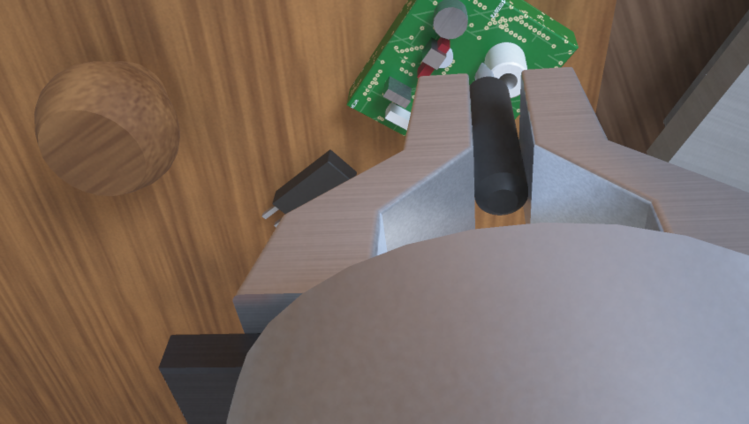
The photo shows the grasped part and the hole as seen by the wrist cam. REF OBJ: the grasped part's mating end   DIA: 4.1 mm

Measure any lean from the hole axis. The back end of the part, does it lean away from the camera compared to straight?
No

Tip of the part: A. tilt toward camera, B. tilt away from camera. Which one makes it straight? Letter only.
A

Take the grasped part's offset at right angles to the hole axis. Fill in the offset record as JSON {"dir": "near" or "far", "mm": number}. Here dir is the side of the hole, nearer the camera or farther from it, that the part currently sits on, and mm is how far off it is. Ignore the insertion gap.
{"dir": "near", "mm": 7}

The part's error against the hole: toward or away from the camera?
Toward

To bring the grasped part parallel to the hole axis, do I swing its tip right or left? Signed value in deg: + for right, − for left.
1

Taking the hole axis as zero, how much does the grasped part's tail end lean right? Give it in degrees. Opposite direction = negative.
1

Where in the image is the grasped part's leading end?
(482, 63)

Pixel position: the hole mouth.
(507, 81)

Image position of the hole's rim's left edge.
(498, 83)

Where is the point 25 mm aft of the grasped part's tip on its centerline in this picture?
(490, 121)

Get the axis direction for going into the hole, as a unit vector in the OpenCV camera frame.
[0.07, -0.65, 0.75]

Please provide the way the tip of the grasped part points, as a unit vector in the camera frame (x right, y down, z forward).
[0.06, -0.62, 0.78]

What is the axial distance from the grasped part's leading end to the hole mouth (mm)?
2

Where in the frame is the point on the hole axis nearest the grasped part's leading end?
(508, 86)

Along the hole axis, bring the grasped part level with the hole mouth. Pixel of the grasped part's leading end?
(481, 58)
